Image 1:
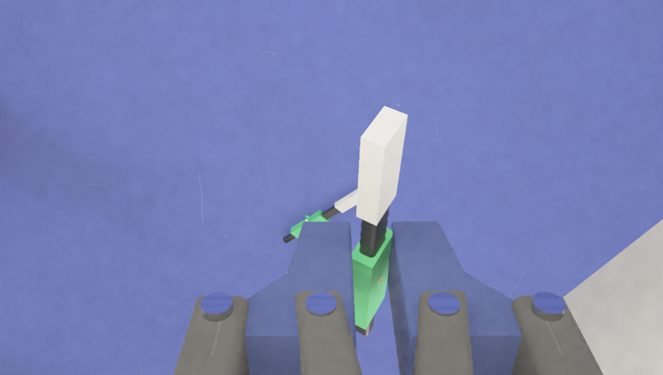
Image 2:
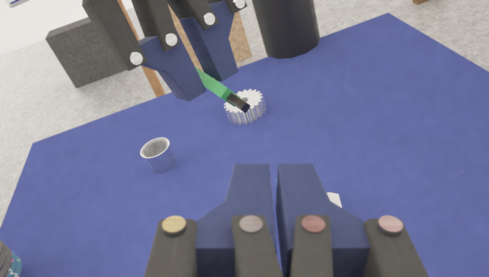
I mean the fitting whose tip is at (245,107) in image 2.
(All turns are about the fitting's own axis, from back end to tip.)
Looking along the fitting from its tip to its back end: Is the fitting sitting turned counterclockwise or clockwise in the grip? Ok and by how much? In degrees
counterclockwise, 30°
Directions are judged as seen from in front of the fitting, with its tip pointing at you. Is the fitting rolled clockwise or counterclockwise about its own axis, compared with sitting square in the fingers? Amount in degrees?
counterclockwise, 30°
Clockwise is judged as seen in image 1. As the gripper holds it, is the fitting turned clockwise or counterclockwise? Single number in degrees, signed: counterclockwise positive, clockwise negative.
-30
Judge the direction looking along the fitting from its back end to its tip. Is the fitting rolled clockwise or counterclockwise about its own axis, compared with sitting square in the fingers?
clockwise
